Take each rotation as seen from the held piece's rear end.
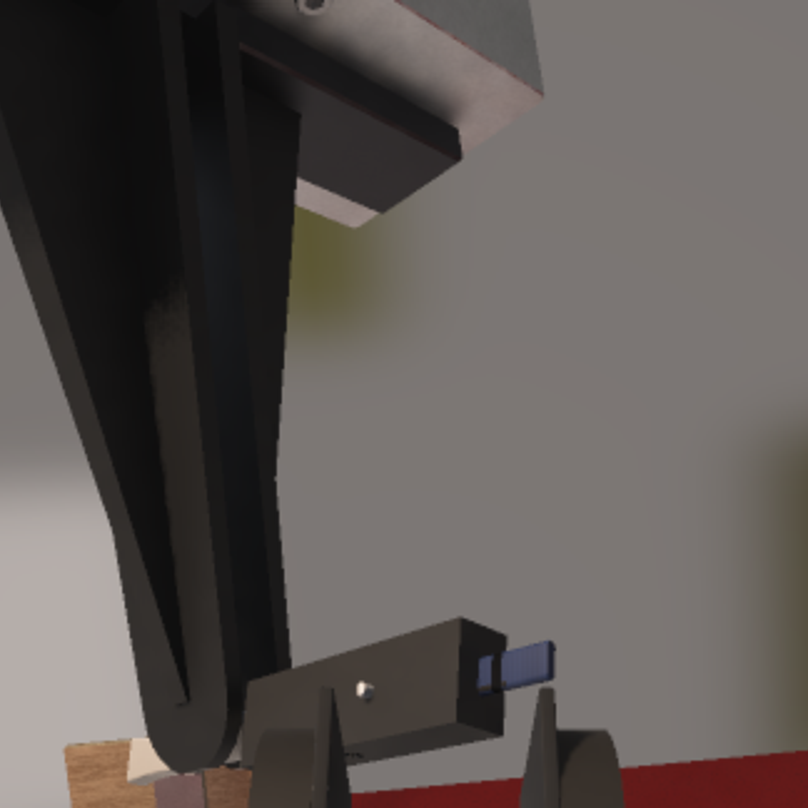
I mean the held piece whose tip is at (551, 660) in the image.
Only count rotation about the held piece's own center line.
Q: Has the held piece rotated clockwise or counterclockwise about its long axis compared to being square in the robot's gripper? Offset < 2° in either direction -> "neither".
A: Counterclockwise
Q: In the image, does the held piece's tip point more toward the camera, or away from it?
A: Toward
